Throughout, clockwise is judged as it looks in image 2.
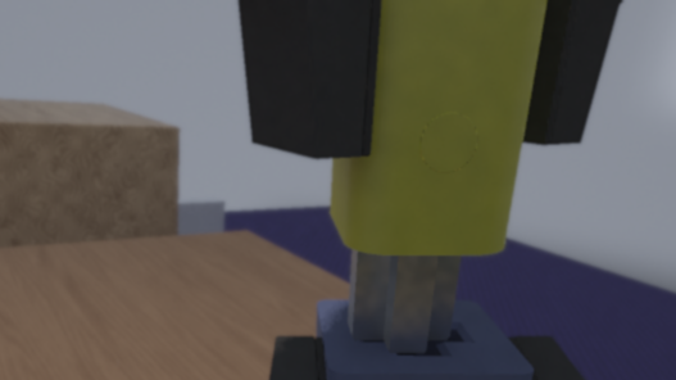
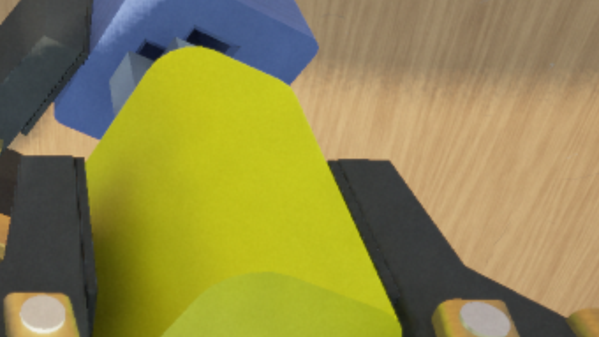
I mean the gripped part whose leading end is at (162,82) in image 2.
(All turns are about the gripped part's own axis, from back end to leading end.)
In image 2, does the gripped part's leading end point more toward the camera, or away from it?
away
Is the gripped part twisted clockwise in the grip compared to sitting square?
yes
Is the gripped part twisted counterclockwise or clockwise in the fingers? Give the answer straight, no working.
clockwise
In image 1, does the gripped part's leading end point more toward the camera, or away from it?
away
